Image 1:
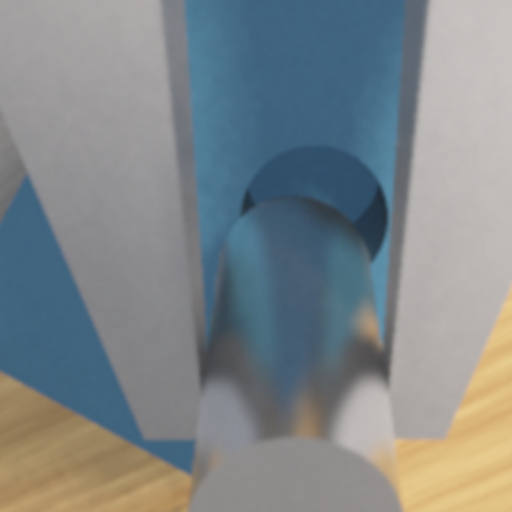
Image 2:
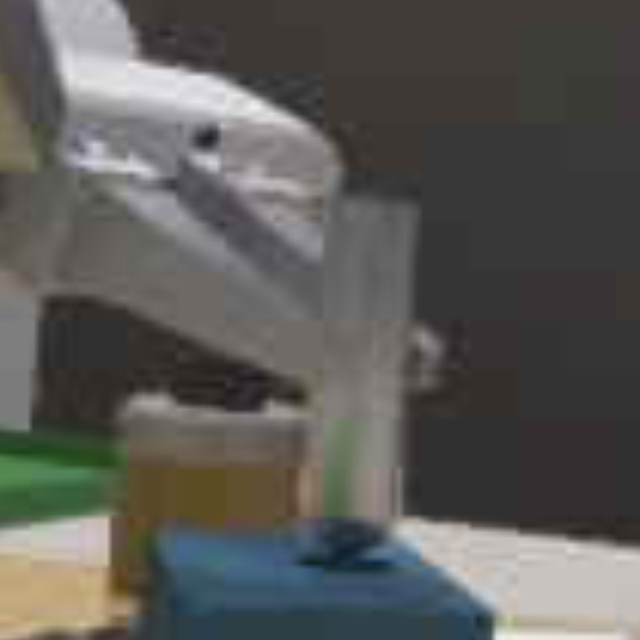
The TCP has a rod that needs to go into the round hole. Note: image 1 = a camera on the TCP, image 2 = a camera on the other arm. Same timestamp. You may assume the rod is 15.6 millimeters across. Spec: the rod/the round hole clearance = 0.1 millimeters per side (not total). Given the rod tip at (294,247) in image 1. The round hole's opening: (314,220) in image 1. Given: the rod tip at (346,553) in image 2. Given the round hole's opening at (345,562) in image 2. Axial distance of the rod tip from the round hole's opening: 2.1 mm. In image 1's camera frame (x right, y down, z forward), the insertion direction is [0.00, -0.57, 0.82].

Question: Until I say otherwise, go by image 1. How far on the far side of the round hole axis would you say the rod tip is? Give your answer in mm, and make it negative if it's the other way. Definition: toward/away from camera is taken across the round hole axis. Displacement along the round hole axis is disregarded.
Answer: 2.2
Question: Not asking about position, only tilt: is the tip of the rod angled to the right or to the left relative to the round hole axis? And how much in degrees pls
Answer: left, 0.2°
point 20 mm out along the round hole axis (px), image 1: (317,295)
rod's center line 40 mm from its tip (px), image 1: (295,433)
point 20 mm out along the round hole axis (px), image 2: (356,435)
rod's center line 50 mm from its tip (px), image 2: (374,230)
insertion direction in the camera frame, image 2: [-0.09, 1.00, 0.02]
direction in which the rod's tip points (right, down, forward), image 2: [-0.09, 1.00, 0.02]
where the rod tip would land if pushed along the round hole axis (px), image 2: (345,566)
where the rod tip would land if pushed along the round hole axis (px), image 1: (294,240)
